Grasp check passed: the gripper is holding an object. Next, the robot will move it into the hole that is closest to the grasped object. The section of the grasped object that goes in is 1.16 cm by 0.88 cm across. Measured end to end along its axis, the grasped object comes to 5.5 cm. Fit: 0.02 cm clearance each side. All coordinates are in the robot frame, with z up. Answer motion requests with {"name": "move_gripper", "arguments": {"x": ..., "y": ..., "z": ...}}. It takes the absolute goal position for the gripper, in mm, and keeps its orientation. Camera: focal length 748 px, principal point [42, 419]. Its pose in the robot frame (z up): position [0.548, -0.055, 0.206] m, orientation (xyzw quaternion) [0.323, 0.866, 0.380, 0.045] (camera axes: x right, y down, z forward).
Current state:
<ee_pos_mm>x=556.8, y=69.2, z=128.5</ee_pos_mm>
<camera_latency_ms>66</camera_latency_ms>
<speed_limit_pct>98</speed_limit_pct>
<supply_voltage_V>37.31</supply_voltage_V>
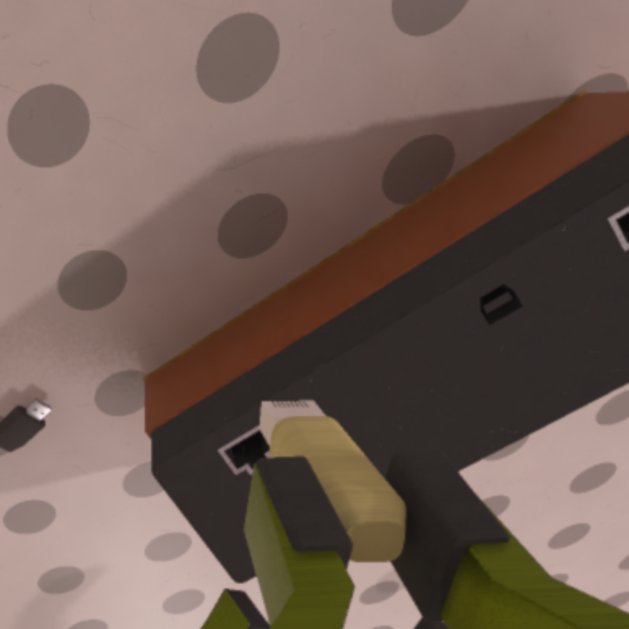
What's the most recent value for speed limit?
98%
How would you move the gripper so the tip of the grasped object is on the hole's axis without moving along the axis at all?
{"name": "move_gripper", "arguments": {"x": 572.1, "y": 83.5, "z": 136.0}}
